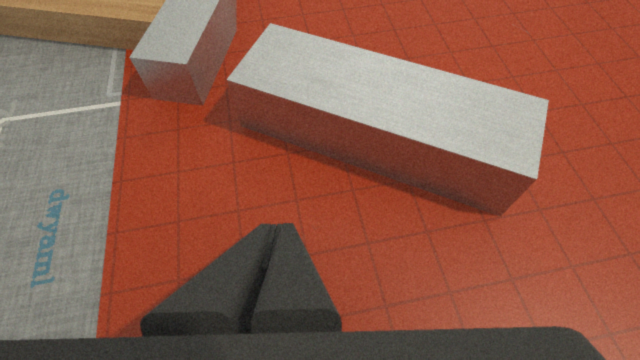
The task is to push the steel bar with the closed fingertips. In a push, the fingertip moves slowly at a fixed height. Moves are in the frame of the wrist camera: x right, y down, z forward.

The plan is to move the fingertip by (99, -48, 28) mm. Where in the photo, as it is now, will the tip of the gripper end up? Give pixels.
(497, 119)

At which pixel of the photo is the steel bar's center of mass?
(378, 114)

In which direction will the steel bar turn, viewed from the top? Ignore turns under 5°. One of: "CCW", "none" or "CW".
CCW

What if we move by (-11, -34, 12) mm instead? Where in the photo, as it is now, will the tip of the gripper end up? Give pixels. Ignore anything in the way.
(254, 146)

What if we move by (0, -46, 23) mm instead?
(283, 121)
